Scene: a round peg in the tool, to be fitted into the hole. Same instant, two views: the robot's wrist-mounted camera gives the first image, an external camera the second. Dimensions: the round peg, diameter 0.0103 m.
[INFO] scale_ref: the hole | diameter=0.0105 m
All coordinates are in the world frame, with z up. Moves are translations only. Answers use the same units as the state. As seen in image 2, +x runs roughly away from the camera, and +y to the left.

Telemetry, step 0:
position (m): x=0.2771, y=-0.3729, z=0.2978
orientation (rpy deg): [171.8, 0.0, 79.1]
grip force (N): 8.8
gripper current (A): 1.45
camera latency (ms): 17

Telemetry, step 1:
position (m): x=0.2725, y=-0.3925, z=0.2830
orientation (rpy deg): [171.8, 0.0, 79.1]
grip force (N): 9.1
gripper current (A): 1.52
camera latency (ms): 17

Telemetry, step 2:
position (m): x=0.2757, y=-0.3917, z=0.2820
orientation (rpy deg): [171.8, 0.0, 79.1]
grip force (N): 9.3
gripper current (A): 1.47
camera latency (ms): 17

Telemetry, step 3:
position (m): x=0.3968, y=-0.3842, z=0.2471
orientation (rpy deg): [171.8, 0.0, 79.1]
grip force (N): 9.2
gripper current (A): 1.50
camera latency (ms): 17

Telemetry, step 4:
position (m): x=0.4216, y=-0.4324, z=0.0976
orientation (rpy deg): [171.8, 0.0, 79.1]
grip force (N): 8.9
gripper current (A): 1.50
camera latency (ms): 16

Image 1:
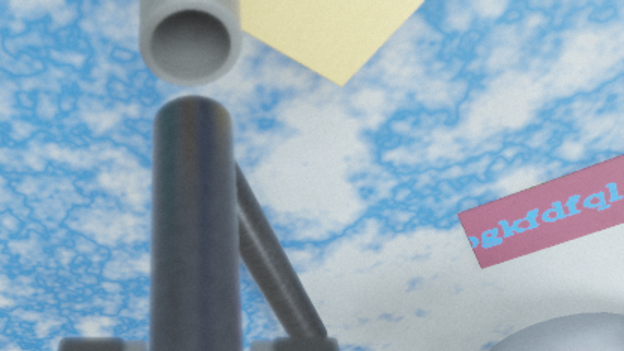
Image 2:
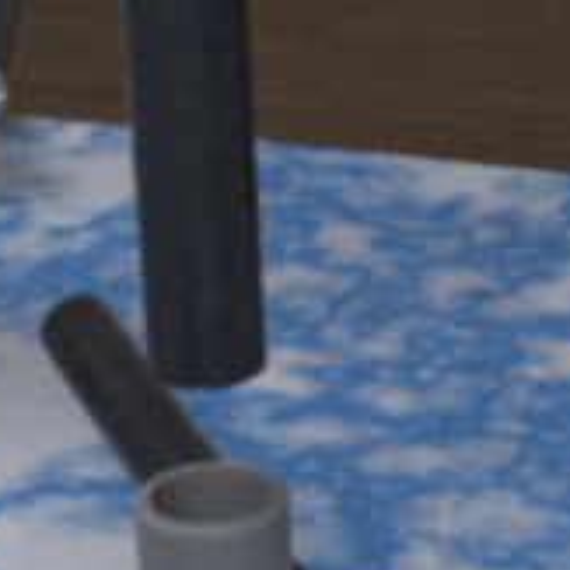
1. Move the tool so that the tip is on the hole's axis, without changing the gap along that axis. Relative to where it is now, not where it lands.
x=-0.0041, y=0.0005, z=0.0000
